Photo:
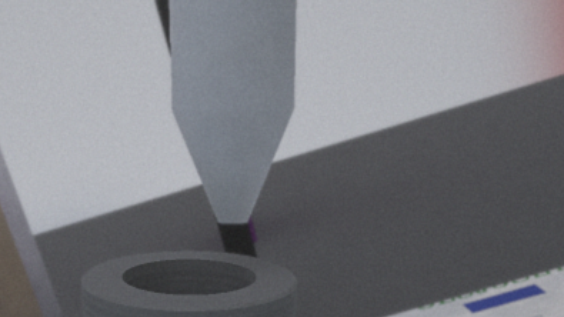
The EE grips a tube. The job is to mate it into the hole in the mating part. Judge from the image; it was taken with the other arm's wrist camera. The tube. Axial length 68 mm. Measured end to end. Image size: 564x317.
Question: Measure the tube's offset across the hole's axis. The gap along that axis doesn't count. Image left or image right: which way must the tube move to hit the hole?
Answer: Image left
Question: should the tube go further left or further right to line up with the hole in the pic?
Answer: further left
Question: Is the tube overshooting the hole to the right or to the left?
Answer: right
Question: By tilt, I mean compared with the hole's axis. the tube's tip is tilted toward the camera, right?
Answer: yes
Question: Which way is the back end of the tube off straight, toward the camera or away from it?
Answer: Away from the camera, by 5°.
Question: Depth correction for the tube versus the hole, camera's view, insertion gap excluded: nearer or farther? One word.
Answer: nearer
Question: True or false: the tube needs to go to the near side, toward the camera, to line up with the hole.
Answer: True
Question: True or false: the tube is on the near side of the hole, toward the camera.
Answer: False
